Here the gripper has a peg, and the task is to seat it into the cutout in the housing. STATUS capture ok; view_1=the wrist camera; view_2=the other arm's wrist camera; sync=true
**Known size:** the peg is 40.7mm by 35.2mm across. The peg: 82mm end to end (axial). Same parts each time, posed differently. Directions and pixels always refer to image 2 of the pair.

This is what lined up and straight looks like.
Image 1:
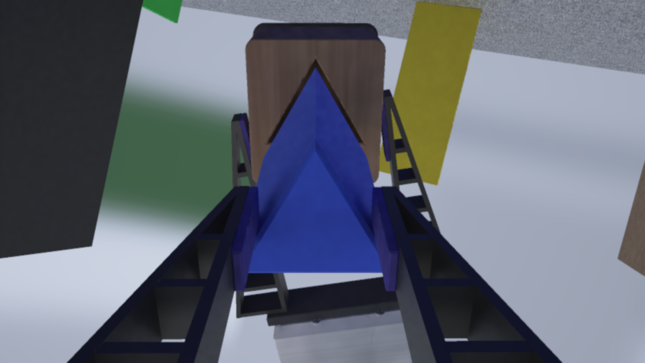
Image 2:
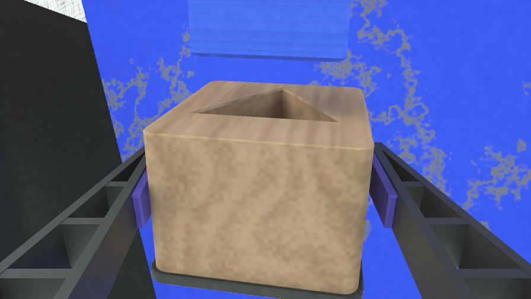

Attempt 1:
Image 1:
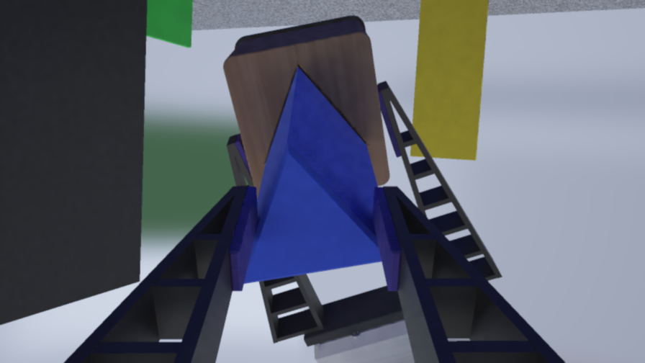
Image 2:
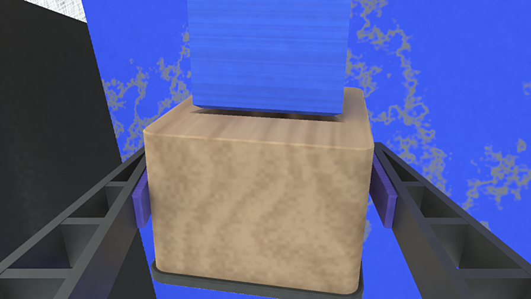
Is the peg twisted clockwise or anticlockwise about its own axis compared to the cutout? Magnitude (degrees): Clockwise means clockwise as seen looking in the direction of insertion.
0°
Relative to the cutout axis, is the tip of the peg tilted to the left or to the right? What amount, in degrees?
0°
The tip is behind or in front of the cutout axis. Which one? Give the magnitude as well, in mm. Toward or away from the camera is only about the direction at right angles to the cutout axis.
0.0 mm
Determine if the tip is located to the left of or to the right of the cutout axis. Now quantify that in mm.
0.1 mm left
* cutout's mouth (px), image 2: (271, 105)
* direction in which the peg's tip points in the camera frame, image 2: [-0.01, 0.93, 0.37]

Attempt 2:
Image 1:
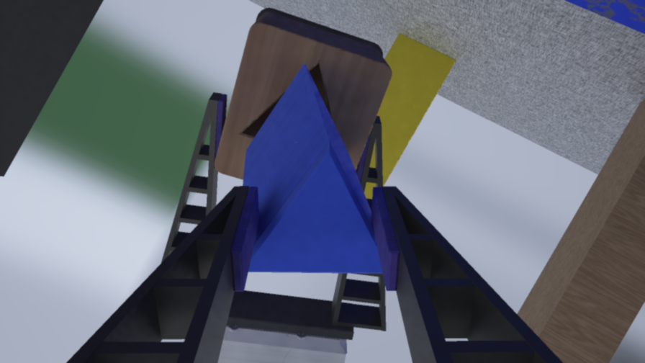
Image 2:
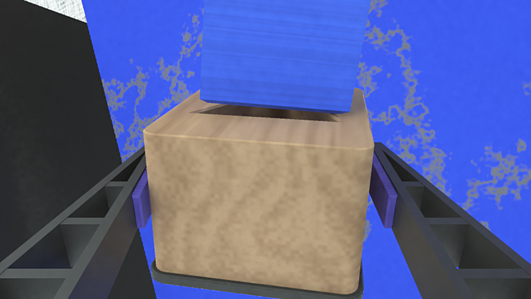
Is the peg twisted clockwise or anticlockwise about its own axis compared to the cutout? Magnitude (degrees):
13° anticlockwise
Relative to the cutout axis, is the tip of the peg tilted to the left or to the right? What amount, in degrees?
5° left
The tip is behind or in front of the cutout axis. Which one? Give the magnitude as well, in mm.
0.1 mm behind
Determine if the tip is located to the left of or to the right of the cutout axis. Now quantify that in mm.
0.0 mm
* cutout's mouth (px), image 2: (271, 105)
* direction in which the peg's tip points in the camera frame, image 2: [-0.10, 0.92, 0.37]
